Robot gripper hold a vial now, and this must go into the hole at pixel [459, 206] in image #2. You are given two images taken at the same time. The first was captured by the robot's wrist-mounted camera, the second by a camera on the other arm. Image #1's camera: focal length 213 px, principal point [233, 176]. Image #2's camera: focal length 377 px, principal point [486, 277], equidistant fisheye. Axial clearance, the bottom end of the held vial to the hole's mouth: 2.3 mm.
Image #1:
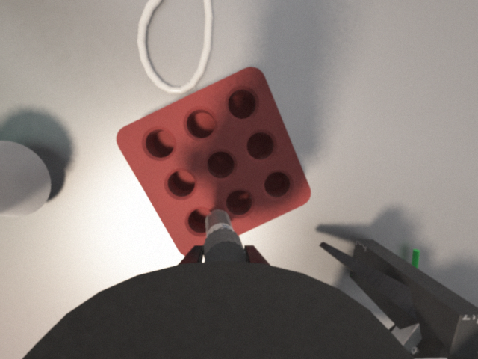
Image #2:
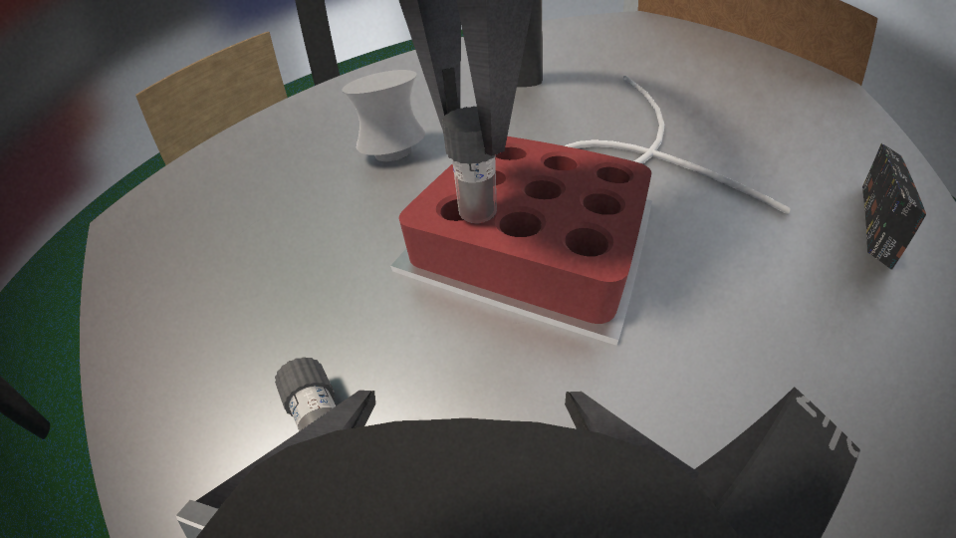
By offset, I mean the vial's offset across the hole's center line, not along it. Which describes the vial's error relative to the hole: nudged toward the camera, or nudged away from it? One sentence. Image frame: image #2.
It's nudged toward the camera.
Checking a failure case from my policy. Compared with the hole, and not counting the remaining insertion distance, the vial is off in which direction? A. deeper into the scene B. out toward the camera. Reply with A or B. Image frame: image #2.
B
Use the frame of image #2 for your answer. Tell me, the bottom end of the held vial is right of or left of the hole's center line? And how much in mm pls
Right, 8.3 mm
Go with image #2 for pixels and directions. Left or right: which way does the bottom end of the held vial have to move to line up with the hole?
Left
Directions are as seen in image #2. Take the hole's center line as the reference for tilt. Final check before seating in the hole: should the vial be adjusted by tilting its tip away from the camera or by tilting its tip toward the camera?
It should be adjusted by tilting its tip 6° toward the camera.
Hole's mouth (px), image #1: [200, 221]
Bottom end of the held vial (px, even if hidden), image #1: [217, 220]
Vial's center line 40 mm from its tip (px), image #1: [223, 250]
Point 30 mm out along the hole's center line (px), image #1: [196, 240]
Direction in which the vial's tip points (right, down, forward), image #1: [-0.16, -0.23, 0.96]
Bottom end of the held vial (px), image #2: [478, 211]
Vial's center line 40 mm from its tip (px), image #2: [472, 137]
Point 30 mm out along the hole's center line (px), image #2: [453, 151]
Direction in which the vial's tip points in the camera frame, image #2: [0.04, 0.62, 0.78]
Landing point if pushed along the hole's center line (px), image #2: [478, 215]
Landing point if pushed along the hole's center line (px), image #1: [217, 219]
